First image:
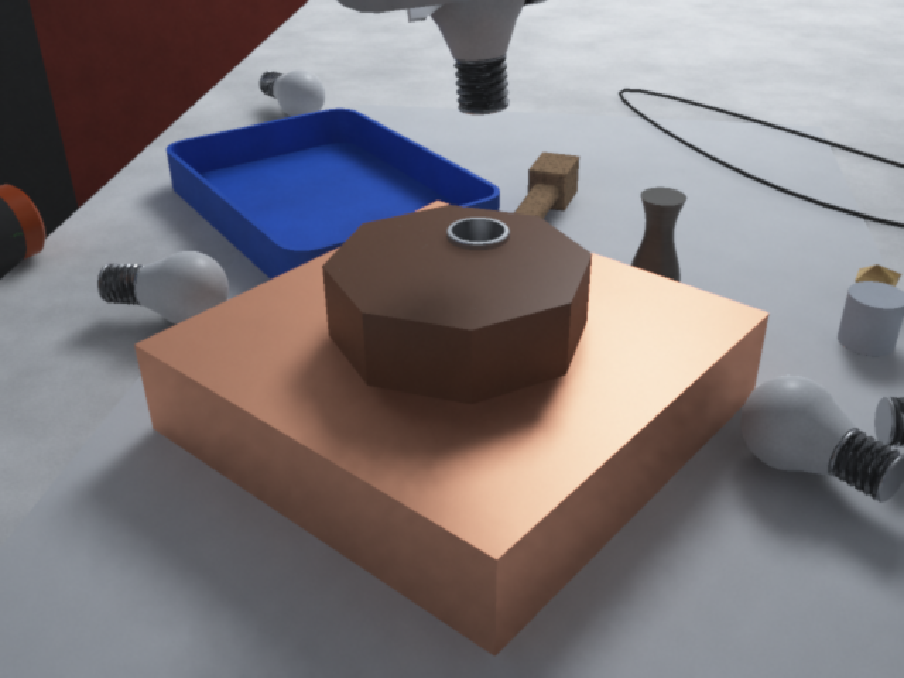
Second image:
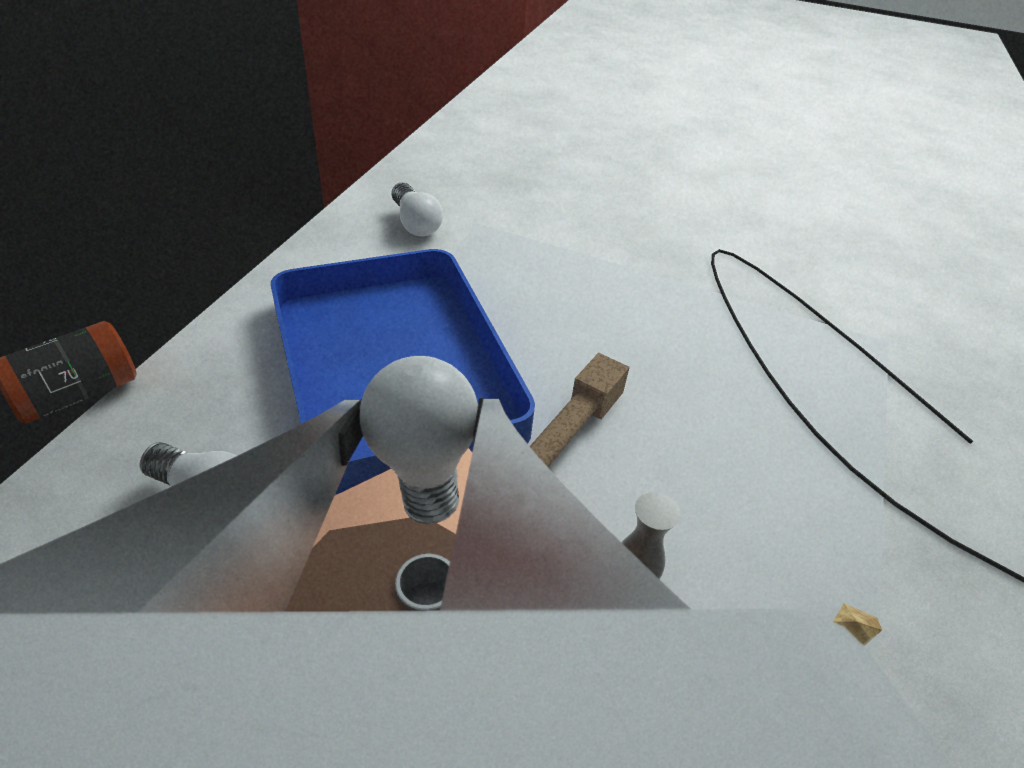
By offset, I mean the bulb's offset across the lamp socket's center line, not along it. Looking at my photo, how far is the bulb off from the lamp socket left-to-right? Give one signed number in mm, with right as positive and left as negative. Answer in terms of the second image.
+2 mm

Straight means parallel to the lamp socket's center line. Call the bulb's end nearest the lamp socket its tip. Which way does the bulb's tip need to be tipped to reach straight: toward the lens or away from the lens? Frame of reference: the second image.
Away from the lens, by 3°.

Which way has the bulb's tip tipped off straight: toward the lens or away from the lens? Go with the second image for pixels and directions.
Toward the lens, by 3°.

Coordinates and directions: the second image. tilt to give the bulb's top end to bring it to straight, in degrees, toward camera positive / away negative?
+3°

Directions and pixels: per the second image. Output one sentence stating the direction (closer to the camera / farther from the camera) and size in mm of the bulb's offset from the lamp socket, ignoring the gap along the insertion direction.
The bulb is 1 mm farther from the camera.

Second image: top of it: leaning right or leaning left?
left

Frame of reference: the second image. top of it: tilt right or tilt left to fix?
right
